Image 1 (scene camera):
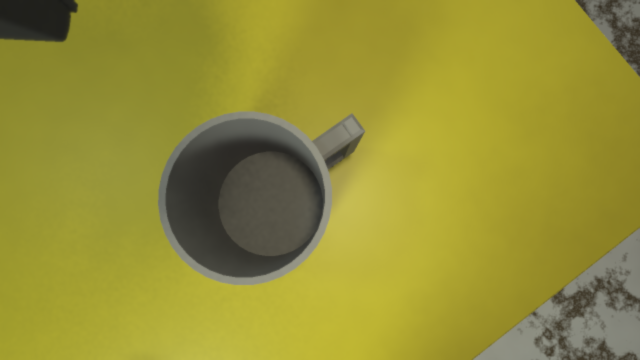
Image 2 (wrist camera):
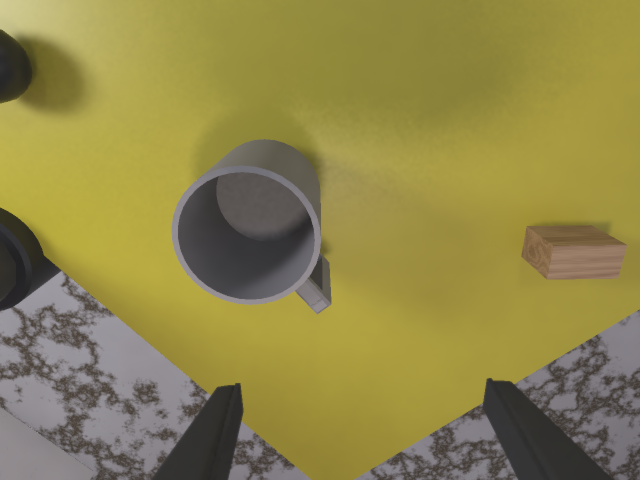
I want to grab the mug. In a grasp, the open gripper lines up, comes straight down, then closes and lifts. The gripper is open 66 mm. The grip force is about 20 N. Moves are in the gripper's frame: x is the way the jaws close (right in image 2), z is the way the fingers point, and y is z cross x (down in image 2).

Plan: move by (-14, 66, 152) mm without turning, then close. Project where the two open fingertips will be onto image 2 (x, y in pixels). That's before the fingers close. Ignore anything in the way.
(269, 313) and (368, 311)

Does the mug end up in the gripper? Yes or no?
No

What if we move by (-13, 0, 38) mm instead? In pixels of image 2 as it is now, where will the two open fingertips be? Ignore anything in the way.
(223, 321) and (407, 317)

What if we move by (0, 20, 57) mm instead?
(270, 336) and (428, 333)

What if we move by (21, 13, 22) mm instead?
(318, 377) and (516, 374)

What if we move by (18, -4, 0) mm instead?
(307, 383) and (553, 378)
